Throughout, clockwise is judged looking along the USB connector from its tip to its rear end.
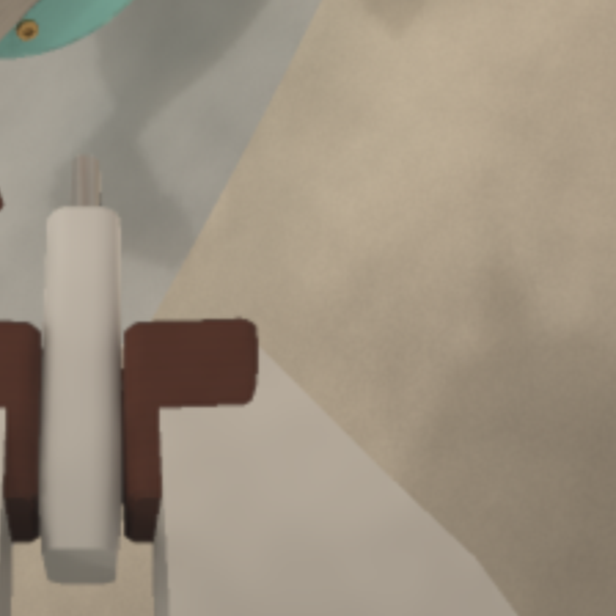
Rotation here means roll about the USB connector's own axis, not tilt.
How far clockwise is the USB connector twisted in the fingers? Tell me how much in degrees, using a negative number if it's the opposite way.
2
